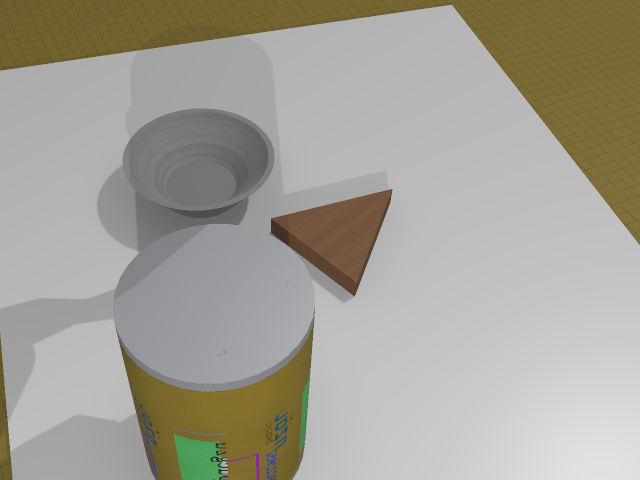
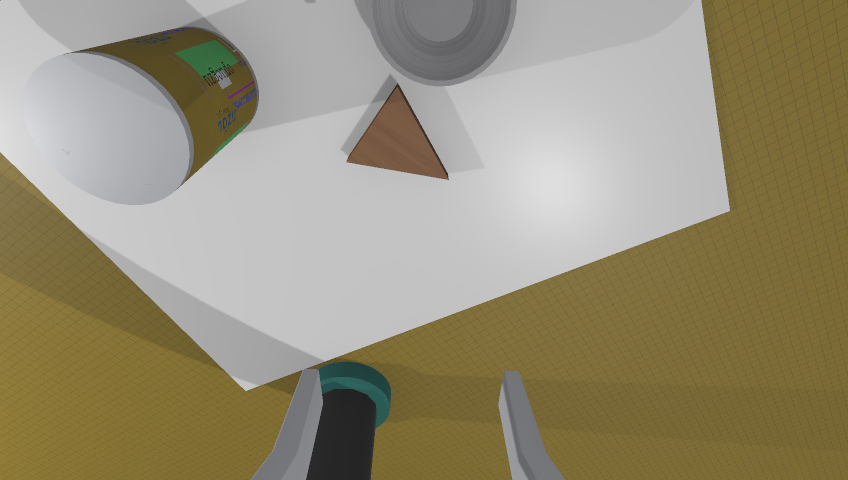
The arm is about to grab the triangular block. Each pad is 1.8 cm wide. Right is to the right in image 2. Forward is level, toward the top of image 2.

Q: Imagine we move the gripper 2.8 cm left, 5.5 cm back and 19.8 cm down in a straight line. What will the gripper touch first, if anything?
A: Nothing
